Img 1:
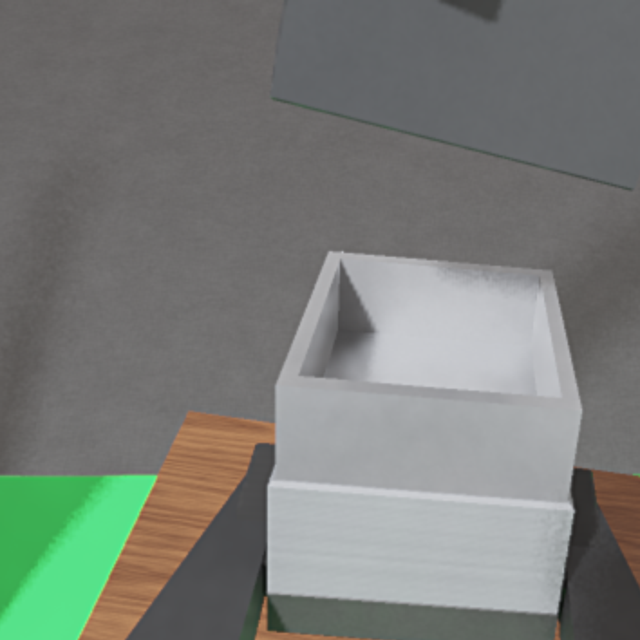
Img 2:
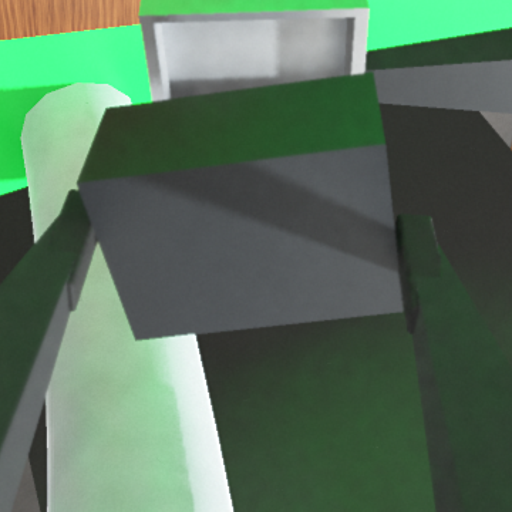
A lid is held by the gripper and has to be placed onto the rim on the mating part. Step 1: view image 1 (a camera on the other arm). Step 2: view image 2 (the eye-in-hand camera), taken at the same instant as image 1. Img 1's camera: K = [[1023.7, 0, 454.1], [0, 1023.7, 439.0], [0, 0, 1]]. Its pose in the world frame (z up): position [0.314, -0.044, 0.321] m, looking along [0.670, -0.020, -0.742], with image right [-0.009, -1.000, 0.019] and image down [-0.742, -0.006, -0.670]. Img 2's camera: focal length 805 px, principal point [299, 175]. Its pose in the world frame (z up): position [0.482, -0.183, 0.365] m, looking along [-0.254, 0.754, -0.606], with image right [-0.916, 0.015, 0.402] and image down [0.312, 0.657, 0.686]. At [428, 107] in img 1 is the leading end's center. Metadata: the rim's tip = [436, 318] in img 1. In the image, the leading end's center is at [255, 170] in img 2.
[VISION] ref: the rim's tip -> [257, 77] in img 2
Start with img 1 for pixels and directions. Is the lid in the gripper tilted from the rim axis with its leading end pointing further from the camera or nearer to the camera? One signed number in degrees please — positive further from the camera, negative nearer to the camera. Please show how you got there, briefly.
Leading end at [428, 107]
10 mm back along its center line: [446, 32]
If it were straight, that would be at [433, 30]
The difference has a component of 0.6 px further from the camera
At about 0.89 px/mm, that's 0.6 / 0.89 = 0.7 mm
Its rear end leans asin(0.7 / 10) = 4° that way, so its leading end points nearer to the camera
Answer: -4
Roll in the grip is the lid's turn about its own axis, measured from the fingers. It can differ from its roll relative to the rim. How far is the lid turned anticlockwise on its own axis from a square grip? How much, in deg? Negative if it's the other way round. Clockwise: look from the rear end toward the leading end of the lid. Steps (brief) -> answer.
Across its leading end, its midline runs from [273, 66] to [572, 144]
Square in the fingers, that would run from [278, 63] to [577, 150]
So it's rolled about 14° anticlockwise
Answer: 14
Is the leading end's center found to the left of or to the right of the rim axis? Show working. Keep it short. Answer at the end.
Leading end at [428, 107], rim at [436, 318]
Gap along the axis ≈ 30.6 mm
Pushed straight on, it lands at [413, 313]
Its miss has a component of 22.6 px to the left
Scale that way ≈ 6.57 px/mm
Offset = 22.6 / 6.57 = 3.4 mm
Answer: left
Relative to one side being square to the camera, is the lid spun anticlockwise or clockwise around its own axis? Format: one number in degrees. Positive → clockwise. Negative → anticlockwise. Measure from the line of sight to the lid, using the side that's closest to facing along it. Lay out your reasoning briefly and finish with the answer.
Across its leading end, its midline runs from [273, 66] to [572, 144]
Square to the camera, that would run from [275, 64] to [576, 148]
So it's rolled about 9° anticlockwise
Answer: -9
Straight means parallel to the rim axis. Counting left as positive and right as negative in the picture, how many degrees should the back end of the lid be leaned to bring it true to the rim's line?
10°
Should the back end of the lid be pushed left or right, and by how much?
Left, 10°
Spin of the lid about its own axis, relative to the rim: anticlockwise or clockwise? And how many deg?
anticlockwise, 9°
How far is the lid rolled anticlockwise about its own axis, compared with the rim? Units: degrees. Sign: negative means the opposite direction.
9
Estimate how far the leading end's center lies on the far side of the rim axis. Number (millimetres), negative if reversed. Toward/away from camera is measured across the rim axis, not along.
1.5
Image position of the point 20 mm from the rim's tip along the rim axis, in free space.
[446, 187]
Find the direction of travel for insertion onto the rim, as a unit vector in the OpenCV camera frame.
[-0.08, 0.88, 0.47]
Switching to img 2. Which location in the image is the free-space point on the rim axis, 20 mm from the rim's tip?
[259, 128]
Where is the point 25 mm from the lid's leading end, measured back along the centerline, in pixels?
[250, 237]
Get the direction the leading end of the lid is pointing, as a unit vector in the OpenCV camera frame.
[0.00, -0.57, 0.82]
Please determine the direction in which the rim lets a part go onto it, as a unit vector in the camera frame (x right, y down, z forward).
[-0.07, -0.70, 0.71]
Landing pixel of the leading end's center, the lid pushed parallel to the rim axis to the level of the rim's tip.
[252, 87]
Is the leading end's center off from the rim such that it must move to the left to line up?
no
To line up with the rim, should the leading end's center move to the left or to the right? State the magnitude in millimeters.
right, 1.5 mm
